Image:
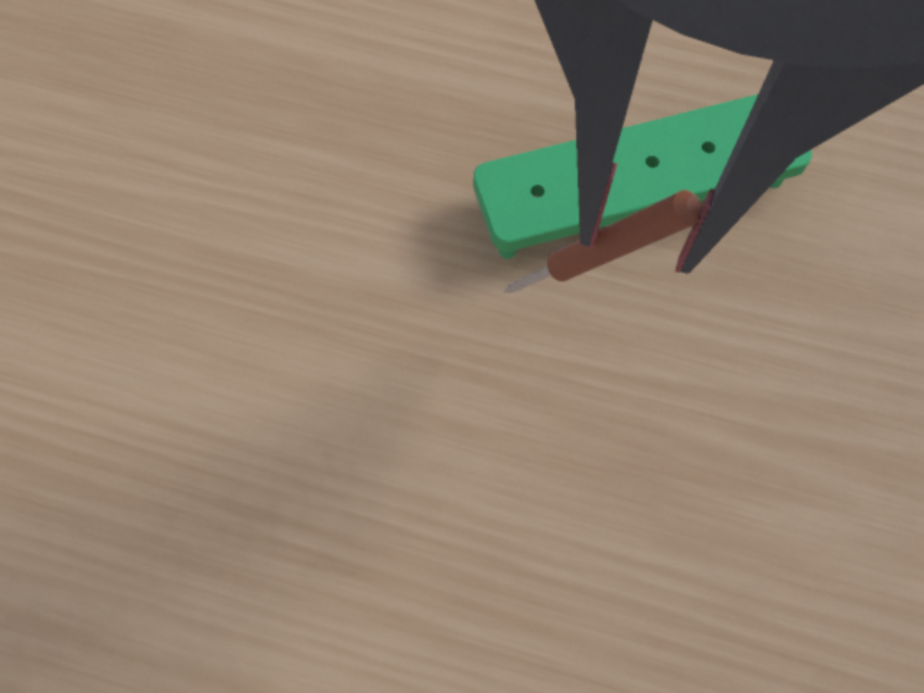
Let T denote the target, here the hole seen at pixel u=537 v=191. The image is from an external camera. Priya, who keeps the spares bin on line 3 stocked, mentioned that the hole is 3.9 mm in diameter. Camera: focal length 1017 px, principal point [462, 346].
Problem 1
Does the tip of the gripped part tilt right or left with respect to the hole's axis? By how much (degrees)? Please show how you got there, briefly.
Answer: Tip at [504, 292]
50 mm back along its center line: [624, 237]
If it were straight, that would be at [517, 191]
The difference has a component of 113.5 px right
At about 4.7 px/mm, that's 113.5 / 4.7 = 24.1 mm
Its upper end leans asin(24.1 / 50) = 29° that way, so its tip points left
=> 29° left
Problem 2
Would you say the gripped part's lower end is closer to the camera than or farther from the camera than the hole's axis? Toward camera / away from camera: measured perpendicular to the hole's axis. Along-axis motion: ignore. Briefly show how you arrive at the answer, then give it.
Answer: Tip at [504, 292], hole at [537, 191]
Gap along the axis ≈ 1.7 mm
Pushed straight in, it lands at [503, 294]
Its miss has a component of 107.5 px closer to the camera
Scale that way ≈ 3.35 px/mm
Offset = 107.5 / 3.35 = 32.1 mm
=> Closer
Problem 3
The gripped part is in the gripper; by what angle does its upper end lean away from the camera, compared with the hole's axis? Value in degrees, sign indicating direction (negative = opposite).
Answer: -5
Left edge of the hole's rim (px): [530, 190]
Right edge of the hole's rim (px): [544, 192]
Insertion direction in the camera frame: [-0.02, 0.38, 0.93]
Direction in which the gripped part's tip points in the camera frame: [-0.48, 0.19, 0.86]
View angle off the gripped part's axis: 35°
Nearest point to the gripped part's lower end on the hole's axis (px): [538, 187]
